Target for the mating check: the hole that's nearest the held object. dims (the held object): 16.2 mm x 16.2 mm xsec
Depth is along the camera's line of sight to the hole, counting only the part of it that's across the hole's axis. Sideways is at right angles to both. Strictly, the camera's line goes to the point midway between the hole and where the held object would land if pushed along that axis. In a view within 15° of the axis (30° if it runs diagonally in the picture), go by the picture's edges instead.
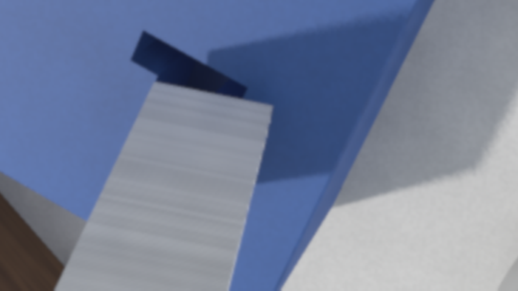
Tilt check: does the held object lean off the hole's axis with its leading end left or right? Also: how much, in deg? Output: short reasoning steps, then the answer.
Leading end at [204, 143]
30 mm back along its center line: [160, 271]
If it were straight, that would be at [101, 254]
The difference has a component of 53.8 px right
At about 8.87 px/mm, that's 53.8 / 8.87 = 6.1 mm
Its back end leans asin(6.1 / 30) = 12° that way, so its leading end points left
=> 12° left

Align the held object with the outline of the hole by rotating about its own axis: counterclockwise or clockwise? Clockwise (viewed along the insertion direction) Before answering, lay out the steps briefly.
Across its leading end, its midline runs from [154, 133] to [254, 153]
Matched to the hole, that would run from [157, 123] to [251, 162]
So it's rolled about 12° counterclockwise
=> clockwise

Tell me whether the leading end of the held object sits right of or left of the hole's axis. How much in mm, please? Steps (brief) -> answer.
Leading end at [204, 143], hole at [173, 108]
Gap along the axis ≈ 3.9 mm
Pushed straight in, it lands at [215, 131]
Its miss has a component of 46.5 px right
Scale that way ≈ 7.15 px/mm
Offset = 46.5 / 7.15 = 6.5 mm
=> 6.5 mm right
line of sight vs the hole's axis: 33°
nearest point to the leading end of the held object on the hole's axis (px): [161, 119]
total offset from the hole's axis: 6.8 mm
